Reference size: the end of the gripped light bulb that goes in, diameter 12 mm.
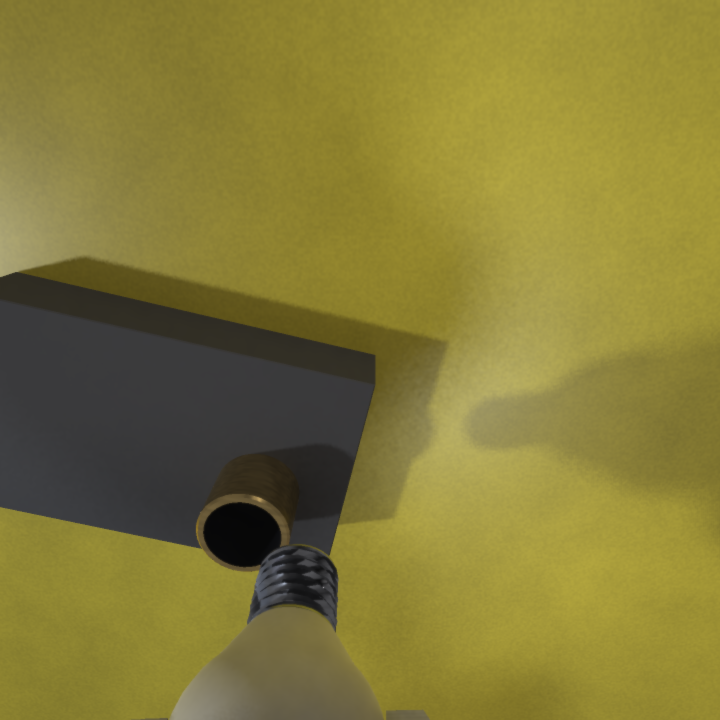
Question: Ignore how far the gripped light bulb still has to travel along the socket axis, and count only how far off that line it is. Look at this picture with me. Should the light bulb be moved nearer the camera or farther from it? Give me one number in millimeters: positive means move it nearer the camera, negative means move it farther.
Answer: -3 mm

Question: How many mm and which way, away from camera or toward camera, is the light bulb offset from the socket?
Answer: 3 mm toward the camera.

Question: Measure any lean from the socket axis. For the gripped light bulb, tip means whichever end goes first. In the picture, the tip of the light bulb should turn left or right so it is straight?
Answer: right

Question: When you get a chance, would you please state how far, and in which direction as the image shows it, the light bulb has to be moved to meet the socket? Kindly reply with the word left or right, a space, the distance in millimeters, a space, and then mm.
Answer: left 10 mm

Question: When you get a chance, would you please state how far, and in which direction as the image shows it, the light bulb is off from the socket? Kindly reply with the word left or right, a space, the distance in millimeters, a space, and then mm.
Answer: right 10 mm

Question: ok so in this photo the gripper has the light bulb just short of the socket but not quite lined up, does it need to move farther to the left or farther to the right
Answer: farther to the left
